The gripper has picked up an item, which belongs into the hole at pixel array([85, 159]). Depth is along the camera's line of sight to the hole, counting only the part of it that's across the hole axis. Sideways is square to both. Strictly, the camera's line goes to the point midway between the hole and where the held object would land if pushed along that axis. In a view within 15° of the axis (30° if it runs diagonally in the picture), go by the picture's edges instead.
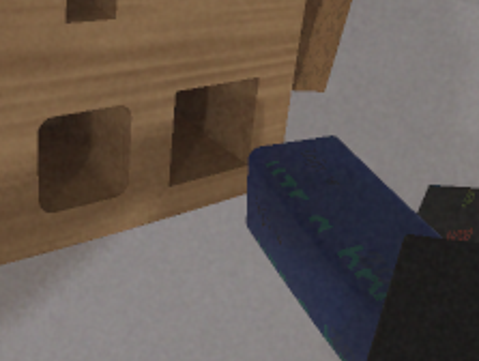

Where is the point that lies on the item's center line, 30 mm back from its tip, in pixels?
(358, 261)

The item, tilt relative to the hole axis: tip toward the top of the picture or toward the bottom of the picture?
up

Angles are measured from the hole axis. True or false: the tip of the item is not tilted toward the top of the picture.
False

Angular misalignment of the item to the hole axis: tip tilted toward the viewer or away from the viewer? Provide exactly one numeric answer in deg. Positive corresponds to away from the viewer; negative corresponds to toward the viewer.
12.7

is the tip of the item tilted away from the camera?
yes

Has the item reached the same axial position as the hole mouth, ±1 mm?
no

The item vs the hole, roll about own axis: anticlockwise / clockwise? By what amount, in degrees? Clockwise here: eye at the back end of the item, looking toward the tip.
anticlockwise, 4.7 degrees

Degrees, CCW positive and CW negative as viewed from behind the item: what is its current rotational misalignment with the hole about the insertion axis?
4.7°

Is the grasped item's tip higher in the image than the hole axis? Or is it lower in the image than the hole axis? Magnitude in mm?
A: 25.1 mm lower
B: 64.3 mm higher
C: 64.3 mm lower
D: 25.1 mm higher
D

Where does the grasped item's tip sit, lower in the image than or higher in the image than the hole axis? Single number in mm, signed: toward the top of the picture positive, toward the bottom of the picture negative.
25.1

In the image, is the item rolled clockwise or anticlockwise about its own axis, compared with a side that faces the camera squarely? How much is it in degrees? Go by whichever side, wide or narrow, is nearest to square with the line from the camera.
clockwise, 35.6 degrees

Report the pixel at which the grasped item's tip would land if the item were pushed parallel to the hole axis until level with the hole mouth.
(207, 124)

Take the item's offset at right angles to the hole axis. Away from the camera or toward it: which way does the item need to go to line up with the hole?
toward

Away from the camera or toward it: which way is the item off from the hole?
away
